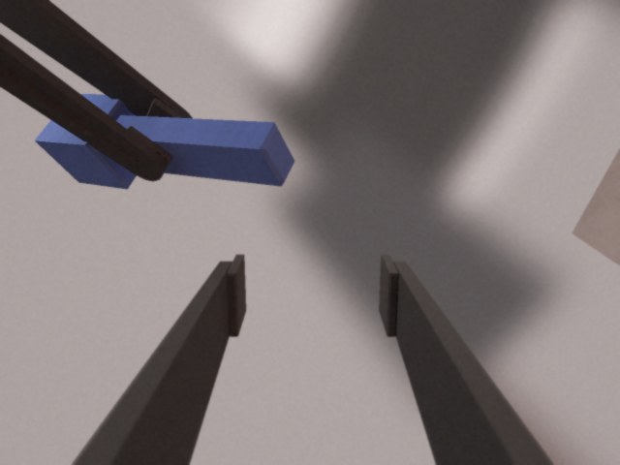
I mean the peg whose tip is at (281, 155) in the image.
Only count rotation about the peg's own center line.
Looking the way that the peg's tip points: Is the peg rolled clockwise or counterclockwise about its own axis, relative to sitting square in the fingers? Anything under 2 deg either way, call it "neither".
Clockwise
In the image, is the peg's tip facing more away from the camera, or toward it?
Toward
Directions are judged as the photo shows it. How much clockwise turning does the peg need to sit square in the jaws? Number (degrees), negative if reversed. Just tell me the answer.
+7
